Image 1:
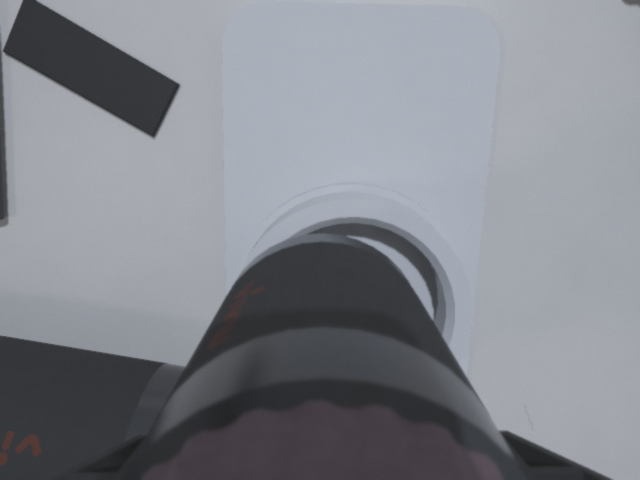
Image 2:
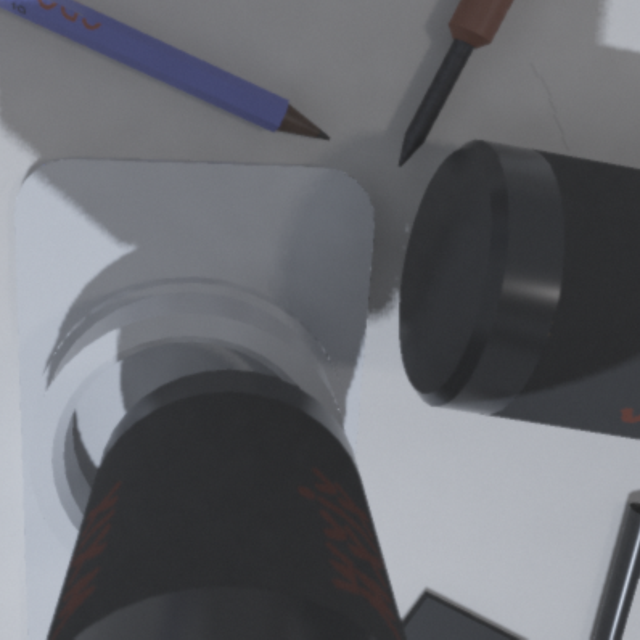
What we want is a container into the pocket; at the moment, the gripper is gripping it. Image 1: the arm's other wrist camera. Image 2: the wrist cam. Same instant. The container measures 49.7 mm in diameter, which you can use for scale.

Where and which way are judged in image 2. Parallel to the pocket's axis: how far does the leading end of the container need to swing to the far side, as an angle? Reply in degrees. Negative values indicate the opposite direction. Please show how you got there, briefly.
If it were straight, the container would be seen about 31° from end-on
It's seen about 33° from end-on
Its back end leans 33 - 31 = 2° to the far side, so its leading end points to the near side
Final answer: 2
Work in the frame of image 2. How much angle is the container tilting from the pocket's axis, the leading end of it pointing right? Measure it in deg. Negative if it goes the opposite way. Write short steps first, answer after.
Leading end at [228, 483]
30 mm back along its center line: [227, 591]
If it were straight, that would be at [232, 587]
The difference has a component of 4.8 px left
At about 6.4 px/mm, that's 4.8 / 6.4 = 0.7 mm
Its back end leans asin(0.7 / 30) = 1° that way, so its leading end points right
Final answer: 1
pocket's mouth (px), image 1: [351, 318]
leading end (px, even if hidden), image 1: [321, 327]
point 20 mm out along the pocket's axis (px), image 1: [355, 352]
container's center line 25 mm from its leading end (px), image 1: [322, 376]
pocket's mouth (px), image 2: [189, 464]
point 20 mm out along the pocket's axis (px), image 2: [185, 523]
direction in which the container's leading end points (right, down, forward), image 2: [0.00, -0.27, 0.96]
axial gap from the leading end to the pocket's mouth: 6.9 mm
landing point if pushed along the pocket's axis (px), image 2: [227, 464]
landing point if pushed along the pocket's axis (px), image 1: [322, 317]
